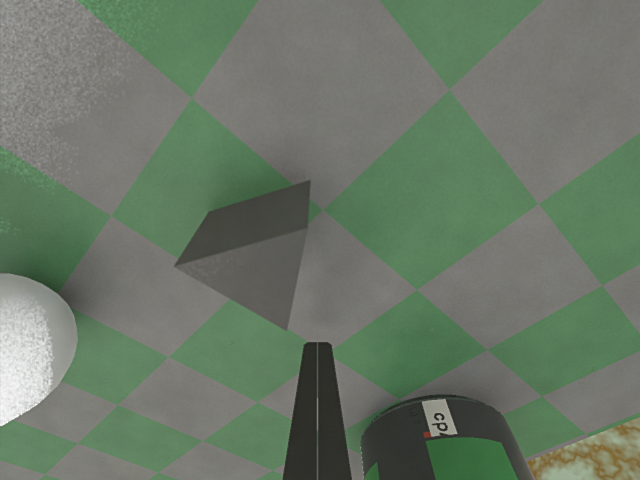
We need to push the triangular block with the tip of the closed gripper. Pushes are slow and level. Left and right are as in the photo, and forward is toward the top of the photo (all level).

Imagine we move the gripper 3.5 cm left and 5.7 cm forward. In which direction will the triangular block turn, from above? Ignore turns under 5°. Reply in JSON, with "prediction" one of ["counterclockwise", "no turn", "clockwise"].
{"prediction": "clockwise"}
